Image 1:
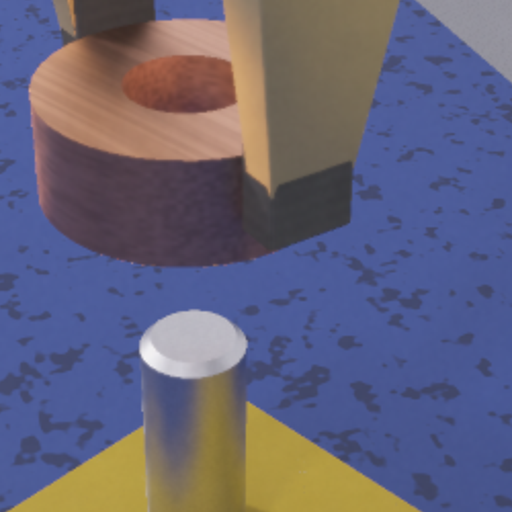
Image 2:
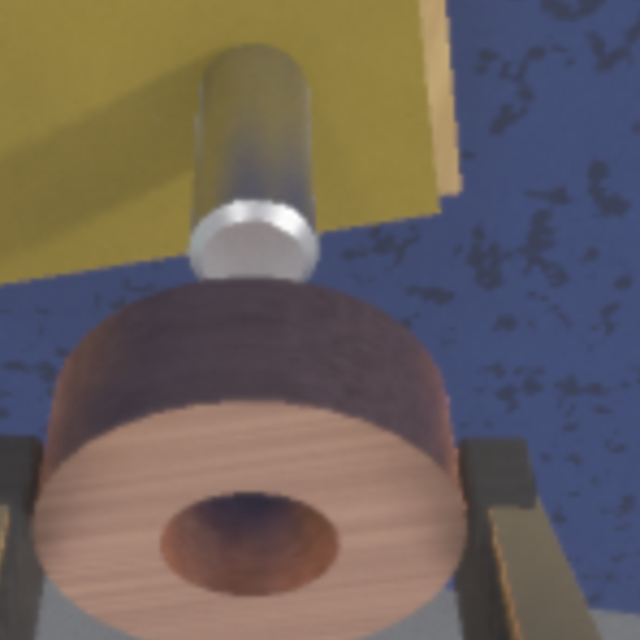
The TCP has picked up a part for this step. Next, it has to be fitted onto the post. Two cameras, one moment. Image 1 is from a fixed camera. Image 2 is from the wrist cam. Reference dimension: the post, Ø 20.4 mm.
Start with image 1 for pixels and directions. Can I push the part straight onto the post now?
Yes. It's lined up and straight, so push it straight on.
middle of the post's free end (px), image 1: (193, 335)
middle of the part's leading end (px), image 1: (189, 184)
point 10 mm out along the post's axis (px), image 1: (192, 293)
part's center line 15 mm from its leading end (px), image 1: (187, 109)
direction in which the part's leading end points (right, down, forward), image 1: [-0.02, 0.85, 0.53]
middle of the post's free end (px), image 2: (253, 262)
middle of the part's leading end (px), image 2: (250, 423)
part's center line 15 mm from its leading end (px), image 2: (250, 513)
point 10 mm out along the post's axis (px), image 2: (253, 305)
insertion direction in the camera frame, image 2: [-0.01, -0.74, 0.67]
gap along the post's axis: 33.8 mm
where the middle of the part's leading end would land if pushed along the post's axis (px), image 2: (251, 260)
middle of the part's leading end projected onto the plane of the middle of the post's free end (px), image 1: (192, 337)

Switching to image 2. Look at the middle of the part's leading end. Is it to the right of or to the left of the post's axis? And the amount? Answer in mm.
left, 0.2 mm

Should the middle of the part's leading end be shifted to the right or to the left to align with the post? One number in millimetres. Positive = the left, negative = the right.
-0.2
